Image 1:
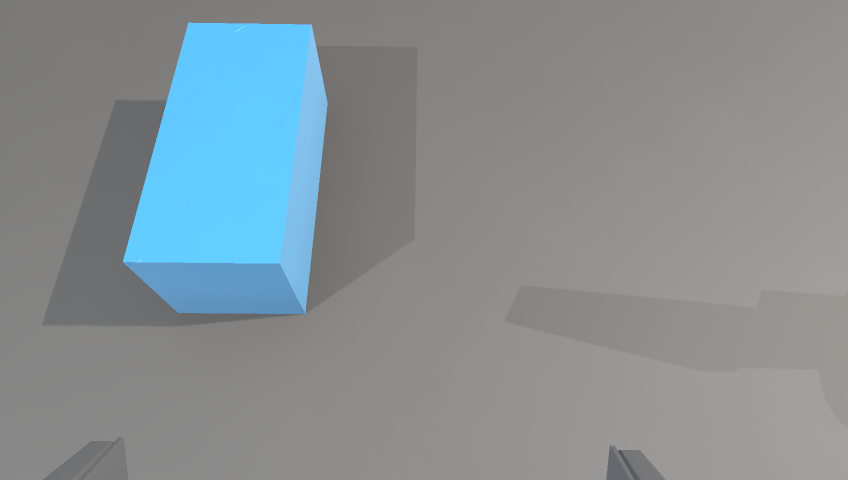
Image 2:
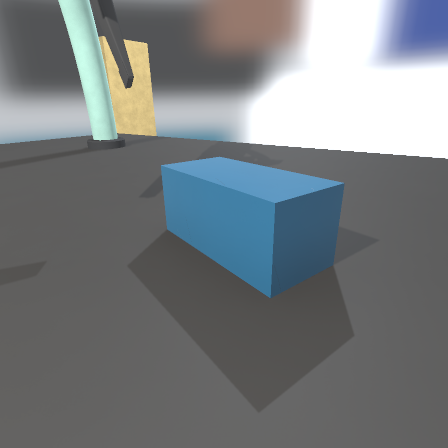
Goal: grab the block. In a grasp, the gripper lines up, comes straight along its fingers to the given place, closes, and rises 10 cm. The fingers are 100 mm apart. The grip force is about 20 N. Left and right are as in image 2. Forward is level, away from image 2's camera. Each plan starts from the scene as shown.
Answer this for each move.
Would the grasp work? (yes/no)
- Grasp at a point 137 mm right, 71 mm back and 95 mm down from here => yes
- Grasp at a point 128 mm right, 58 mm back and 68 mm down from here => yes
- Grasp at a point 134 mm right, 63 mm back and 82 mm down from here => yes
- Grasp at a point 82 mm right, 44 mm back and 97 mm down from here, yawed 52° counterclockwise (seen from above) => no
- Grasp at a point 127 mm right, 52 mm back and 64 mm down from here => yes
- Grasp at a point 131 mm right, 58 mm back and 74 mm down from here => yes
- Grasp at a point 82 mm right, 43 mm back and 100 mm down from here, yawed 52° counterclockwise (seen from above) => no
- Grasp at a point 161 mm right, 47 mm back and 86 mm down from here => no
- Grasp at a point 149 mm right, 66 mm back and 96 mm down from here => yes
